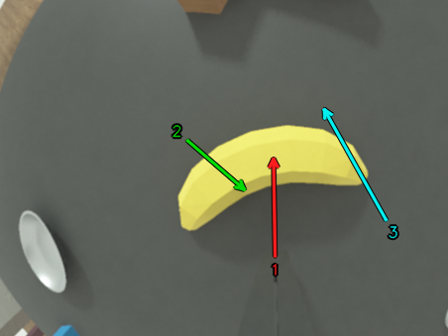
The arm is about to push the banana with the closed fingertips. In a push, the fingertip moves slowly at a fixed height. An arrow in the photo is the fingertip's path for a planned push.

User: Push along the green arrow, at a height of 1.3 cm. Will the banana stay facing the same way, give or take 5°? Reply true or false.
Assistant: false
